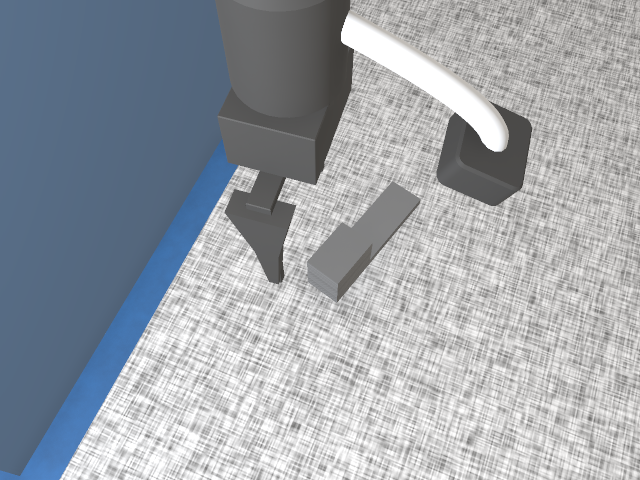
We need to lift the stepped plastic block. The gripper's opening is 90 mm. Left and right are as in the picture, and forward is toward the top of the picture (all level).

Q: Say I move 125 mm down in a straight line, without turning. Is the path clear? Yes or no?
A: Yes
